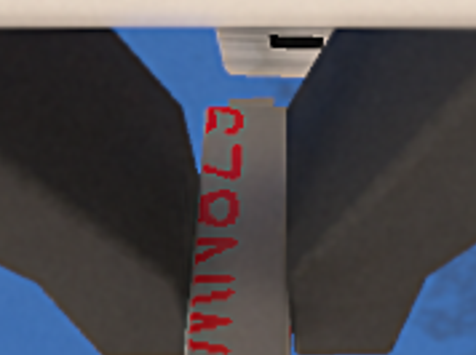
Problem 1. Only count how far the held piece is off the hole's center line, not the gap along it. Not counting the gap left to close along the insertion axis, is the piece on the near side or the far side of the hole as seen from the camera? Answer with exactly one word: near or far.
far
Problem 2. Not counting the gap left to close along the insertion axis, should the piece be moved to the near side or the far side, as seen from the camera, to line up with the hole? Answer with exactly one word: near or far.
near
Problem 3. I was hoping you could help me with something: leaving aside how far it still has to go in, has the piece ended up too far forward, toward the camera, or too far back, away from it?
back
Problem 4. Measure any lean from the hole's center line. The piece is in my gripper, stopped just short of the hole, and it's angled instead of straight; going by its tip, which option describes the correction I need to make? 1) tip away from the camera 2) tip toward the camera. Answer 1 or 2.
2
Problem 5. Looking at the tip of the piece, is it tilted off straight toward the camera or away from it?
Away
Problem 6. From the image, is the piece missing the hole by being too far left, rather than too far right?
Yes
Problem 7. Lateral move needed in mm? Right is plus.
3.7 mm
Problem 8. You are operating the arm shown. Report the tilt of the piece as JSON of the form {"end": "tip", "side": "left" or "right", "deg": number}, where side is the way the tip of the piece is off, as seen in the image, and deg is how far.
{"end": "tip", "side": "left", "deg": 3}
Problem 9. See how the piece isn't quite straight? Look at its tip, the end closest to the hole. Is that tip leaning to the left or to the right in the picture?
Left
